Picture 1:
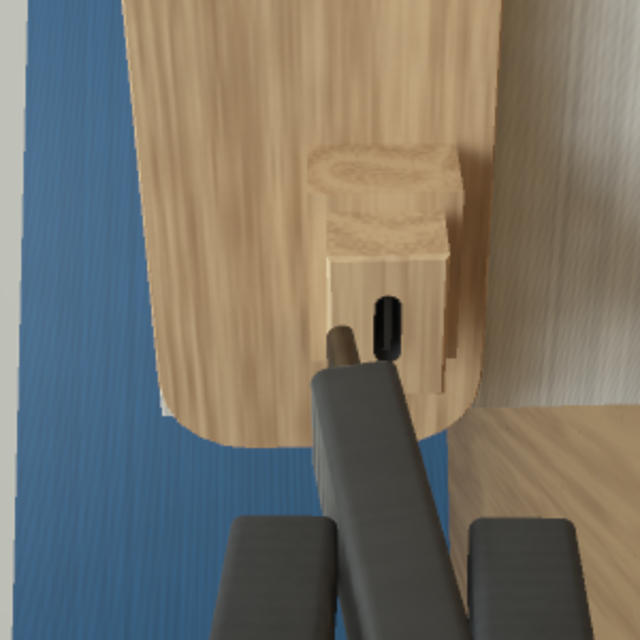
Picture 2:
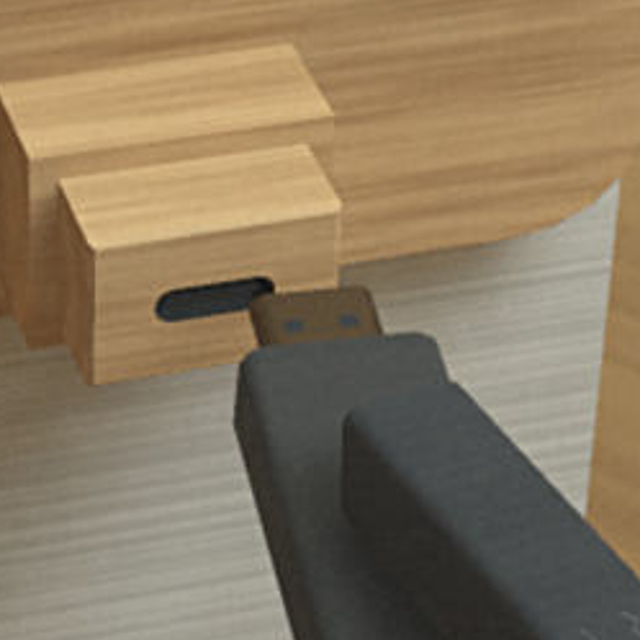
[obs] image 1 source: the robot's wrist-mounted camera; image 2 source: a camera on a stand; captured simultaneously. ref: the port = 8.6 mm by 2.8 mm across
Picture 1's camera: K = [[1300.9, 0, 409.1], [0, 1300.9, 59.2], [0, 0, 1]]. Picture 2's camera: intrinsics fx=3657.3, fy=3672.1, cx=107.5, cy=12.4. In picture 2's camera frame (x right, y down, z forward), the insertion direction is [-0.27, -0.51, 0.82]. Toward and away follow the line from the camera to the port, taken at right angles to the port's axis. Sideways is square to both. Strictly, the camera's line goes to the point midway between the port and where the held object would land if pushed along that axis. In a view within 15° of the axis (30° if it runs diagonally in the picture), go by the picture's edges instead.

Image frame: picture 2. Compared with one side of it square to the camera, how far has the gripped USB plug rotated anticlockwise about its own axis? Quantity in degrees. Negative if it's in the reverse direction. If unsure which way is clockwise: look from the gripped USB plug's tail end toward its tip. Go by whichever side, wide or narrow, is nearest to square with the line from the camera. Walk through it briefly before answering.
Across its tip, its midline runs from (248, 307) to (369, 294)
Square to the camera, that would run from (249, 319) to (368, 282)
So it's rolled about 17° clockwise
Answer: -17

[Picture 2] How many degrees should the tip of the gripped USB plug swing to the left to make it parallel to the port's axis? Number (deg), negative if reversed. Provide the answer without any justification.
9

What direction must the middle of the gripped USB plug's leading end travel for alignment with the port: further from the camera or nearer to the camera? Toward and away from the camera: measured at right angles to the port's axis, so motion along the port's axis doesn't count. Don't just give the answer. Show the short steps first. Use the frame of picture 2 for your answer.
Picture 2: tip at (308, 300), port at (215, 299)
Picture 1: tip at (339, 355), port at (387, 329)
Let g be the gap along the axis, d the offset away from picture 2's camera, and s the offset to the right in picture 2
s ≈ 5.5 mm
In picture 2 it looks 2.9 mm out along the axis: 0.64 g + 0.77 d - 0.01 s = 2.9
In picture 1 it looks 2.1 mm out along the axis: 0.64 g - 0.28 d - 0.71 s = 2.1
Solving: g = 8.1 mm, d = -2.9 mm
Answer: Further

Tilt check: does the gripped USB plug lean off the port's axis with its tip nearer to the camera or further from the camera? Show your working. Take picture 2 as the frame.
Tip at (308, 300)
20 mm back along its center line: (380, 530)
If it were straight, that would be at (412, 487)
The difference has a component of 26.2 px further from the camera
At about 11.9 px/mm, that's 26.2 / 11.9 = 2.2 mm
Its tail end leans asin(2.2 / 20) = 6° that way, so its tip points nearer to the camera
Answer: Nearer

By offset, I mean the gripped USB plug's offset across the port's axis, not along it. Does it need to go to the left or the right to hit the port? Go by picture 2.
left

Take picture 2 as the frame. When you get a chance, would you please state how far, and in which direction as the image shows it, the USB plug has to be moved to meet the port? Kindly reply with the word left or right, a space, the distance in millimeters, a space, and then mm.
left 5.5 mm
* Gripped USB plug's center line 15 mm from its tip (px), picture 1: (370, 485)
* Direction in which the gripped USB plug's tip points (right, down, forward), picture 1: [-0.21, -0.54, 0.81]
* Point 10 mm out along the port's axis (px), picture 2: (260, 386)
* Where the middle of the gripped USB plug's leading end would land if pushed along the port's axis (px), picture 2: (271, 232)
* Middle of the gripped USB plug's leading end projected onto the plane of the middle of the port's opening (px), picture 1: (339, 300)
